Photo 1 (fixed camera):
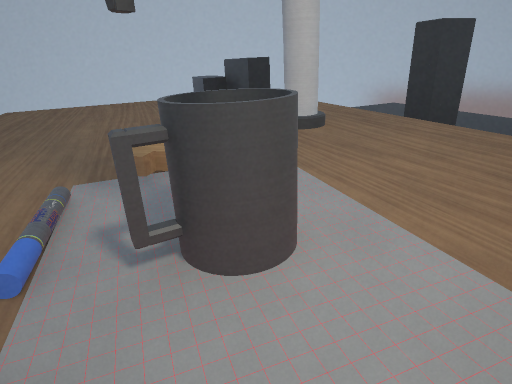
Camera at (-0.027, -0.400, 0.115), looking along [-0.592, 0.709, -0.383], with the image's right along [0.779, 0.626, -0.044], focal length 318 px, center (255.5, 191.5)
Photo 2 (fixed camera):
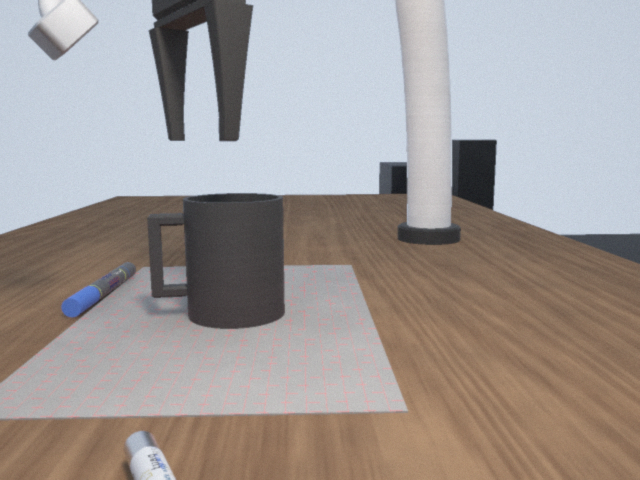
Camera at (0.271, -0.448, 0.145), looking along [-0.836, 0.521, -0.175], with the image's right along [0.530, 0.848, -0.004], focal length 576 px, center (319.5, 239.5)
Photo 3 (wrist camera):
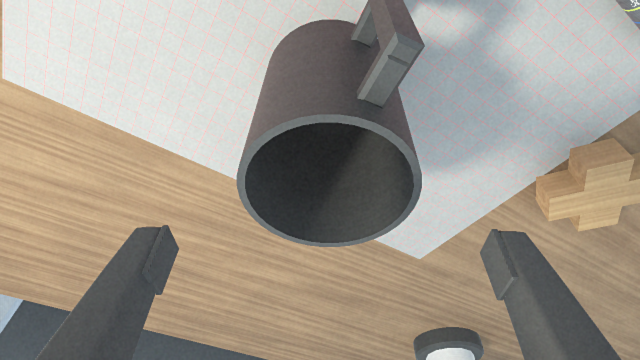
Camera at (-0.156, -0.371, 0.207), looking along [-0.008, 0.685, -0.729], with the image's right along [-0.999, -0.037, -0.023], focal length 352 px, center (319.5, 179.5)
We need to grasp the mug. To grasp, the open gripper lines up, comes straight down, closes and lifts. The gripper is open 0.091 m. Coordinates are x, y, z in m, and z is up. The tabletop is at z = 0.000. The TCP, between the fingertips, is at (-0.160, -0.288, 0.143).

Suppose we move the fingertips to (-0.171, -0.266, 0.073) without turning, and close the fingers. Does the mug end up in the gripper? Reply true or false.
false
